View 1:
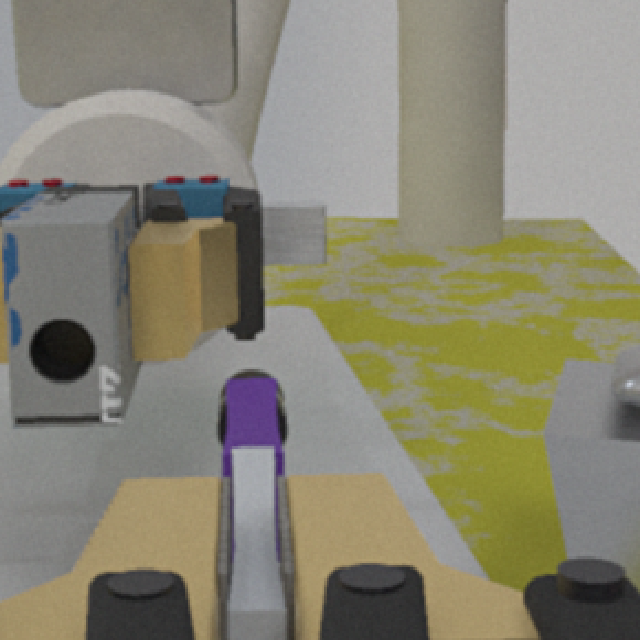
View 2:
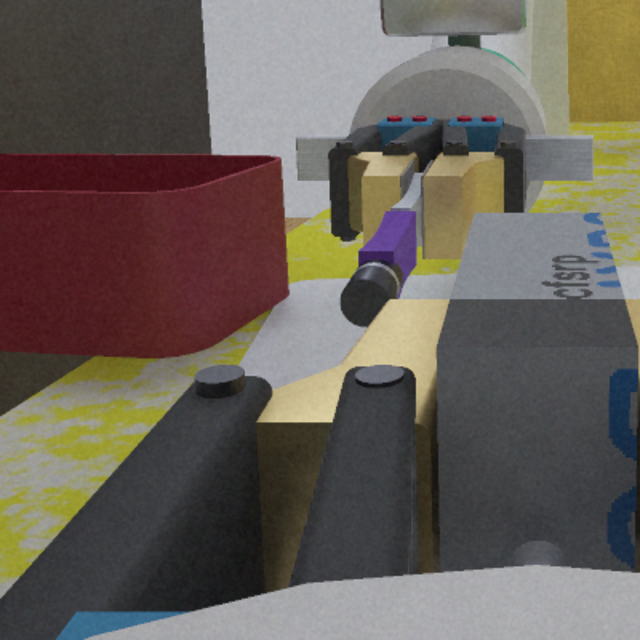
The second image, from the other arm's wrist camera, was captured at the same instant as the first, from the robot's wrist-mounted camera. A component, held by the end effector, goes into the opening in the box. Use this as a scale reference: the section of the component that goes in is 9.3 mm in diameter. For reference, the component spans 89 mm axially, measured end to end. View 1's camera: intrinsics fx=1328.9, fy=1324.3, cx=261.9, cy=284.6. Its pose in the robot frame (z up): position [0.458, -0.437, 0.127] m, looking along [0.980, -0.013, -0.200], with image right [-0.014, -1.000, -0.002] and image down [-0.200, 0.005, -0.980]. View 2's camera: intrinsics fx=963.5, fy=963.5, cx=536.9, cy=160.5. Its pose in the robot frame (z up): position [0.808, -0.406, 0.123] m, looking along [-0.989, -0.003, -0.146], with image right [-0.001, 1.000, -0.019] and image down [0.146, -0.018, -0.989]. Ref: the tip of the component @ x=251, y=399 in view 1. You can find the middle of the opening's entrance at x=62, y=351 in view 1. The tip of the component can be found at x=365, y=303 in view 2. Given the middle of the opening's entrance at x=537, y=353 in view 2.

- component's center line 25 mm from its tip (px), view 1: x=253, y=451
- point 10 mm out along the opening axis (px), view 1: x=53, y=365
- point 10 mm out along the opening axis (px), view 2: x=537, y=330
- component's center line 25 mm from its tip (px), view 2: x=386, y=264
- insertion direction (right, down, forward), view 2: [0.00, 0.17, -0.98]
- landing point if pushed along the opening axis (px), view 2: x=332, y=363
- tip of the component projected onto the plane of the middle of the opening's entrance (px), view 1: x=250, y=355

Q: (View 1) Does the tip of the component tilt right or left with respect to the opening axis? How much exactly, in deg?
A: 0°

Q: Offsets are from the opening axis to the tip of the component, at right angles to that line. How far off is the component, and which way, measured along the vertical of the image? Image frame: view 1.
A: 1 mm toward the bottom
